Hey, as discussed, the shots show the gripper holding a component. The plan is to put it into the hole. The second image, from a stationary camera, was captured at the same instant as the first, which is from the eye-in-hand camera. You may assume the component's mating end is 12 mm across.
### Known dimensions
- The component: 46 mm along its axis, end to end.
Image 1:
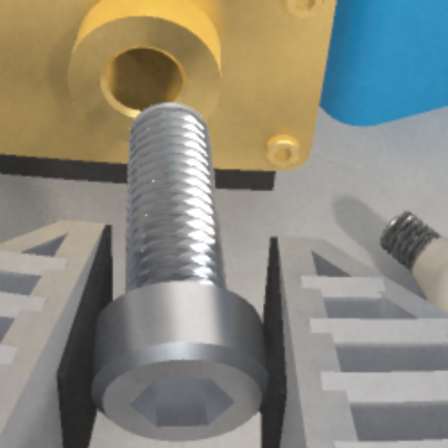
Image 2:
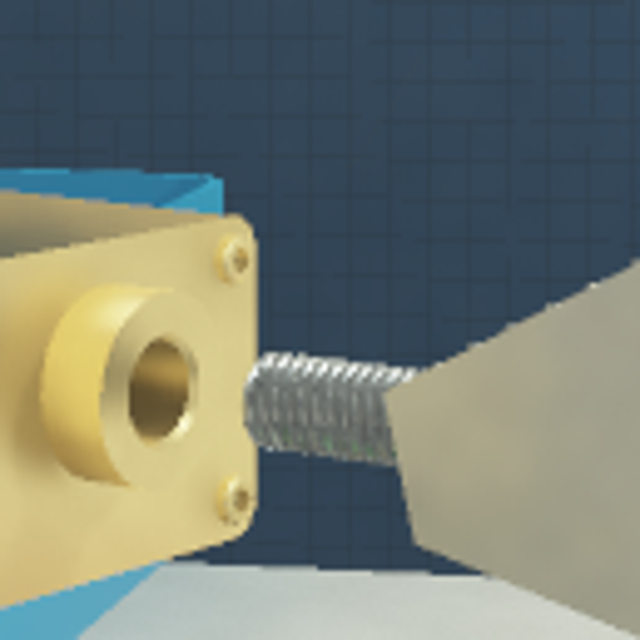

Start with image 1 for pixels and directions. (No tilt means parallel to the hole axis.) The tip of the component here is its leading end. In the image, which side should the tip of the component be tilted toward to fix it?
Right
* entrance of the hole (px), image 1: [143, 83]
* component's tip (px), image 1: [169, 132]
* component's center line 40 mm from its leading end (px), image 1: [179, 356]
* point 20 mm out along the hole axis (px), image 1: [134, 163]
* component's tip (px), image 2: [266, 399]
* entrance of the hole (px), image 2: [164, 391]
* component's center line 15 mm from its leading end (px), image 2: [371, 413]
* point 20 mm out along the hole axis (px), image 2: [295, 412]
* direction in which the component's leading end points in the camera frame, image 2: [-0.79, -0.05, 0.61]
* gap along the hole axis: 12 mm
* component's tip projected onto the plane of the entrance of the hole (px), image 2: [186, 387]
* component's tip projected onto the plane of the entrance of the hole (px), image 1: [172, 86]
